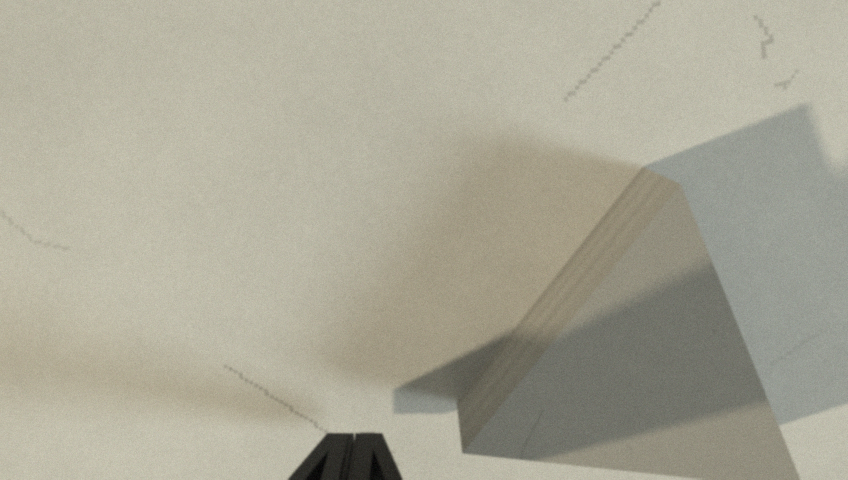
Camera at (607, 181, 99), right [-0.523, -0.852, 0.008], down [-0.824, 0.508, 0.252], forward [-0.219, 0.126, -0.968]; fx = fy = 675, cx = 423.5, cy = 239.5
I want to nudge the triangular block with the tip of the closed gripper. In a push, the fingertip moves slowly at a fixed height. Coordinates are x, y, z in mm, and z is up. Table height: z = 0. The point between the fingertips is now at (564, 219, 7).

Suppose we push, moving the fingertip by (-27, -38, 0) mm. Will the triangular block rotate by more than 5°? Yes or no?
No
